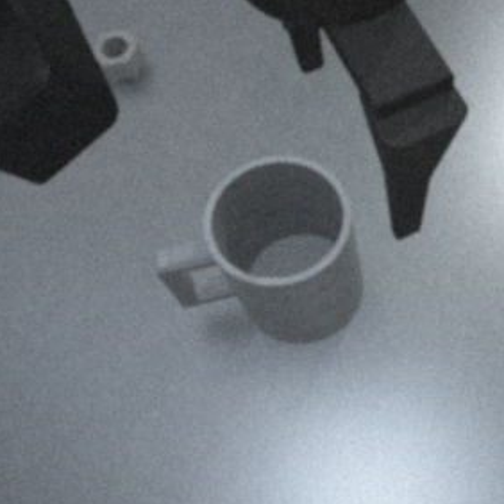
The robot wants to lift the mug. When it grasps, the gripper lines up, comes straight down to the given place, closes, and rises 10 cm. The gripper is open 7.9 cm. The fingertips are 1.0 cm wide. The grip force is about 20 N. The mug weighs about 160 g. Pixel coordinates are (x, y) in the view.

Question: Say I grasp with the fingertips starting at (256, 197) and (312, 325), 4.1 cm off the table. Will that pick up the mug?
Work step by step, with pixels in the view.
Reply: Way in: clear.
The fingers overlap it by 3.4 cm from their tips.
Width at the pads: 6.7 cm
Once gripped, the pads press on it head-on.
Weight: about 160 g
Center of mass: (281, 263), 0.2 cm horizontally from the middle of where it's gripped
The pads can hold that.
Answer: Yes
